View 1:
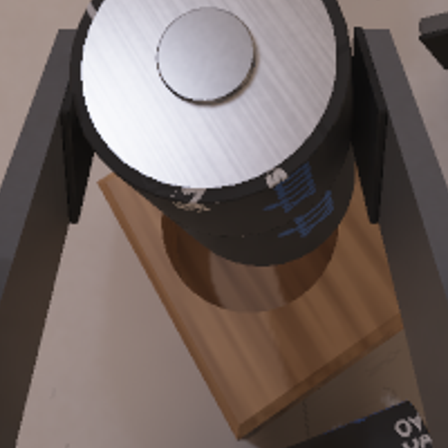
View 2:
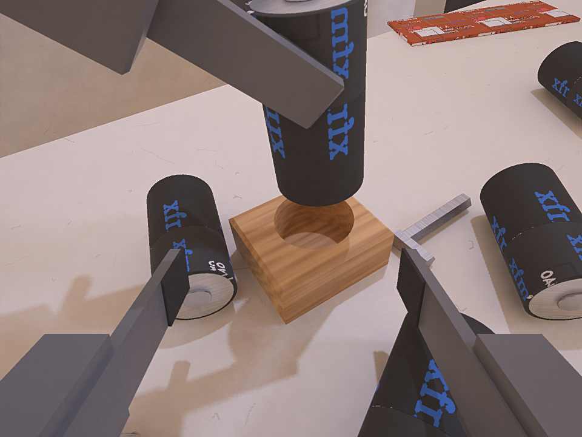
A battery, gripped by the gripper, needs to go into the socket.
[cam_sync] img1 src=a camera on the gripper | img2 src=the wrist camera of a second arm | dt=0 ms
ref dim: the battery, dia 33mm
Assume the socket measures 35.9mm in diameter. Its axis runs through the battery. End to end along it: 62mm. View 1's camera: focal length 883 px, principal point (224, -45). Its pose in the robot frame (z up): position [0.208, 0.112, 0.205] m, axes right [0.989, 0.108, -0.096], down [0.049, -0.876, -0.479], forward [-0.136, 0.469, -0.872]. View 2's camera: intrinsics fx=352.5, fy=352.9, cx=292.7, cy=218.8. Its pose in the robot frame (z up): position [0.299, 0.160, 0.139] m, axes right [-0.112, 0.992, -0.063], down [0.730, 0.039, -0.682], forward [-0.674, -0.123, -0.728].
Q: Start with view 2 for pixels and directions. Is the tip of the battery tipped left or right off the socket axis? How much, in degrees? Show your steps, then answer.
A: Tip at (319, 178)
50 mm back along its center line: (308, 40)
If it were straight, that would be at (318, 42)
The difference has a component of 10.3 px left
At about 3.53 px/mm, that's 10.3 / 3.53 = 2.9 mm
Its top leans asin(2.9 / 50) = 3° that way, so its tip points right
=> Right, 3 degrees

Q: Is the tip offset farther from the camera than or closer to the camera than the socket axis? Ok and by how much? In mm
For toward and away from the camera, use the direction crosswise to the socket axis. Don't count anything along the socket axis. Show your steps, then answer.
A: View 2: tip at (319, 178), socket at (313, 217)
View 1: tip at (261, 168), socket at (249, 217)
Let g be the gap along the axis, d the offset away from view 2's camera, and s the offset to the right in view 2
s ≈ 2.9 mm
In view 2 it looks 15.1 mm out along the axis: 0.69 g + 0.73 d - 0.01 s = 15.1
In view 1 it looks 4.7 mm across the axis (right is positive): -0.95 d + 0.33 s = 4.7
Solving: g = 26.1 mm, d = -3.9 mm
=> Closer, 3.9 mm

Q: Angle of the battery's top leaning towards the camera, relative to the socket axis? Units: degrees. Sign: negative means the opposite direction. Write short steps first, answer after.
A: If it were straight, the battery would be seen about 50° from end-on
It's seen about 52° from end-on
Its top leans 52 - 50 = 2° farther from the camera, so its tip points closer to the camera
=> -2

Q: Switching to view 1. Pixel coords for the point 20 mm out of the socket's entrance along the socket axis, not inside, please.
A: (241, 193)

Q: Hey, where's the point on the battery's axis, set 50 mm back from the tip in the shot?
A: (220, 85)

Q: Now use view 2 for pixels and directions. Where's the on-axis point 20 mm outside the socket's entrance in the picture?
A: (312, 184)

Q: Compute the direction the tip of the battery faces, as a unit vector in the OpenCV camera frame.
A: [0.12, 0.71, 0.69]

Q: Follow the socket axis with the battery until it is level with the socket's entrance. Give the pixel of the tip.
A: (320, 224)

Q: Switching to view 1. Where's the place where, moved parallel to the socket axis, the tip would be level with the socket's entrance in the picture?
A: (269, 203)
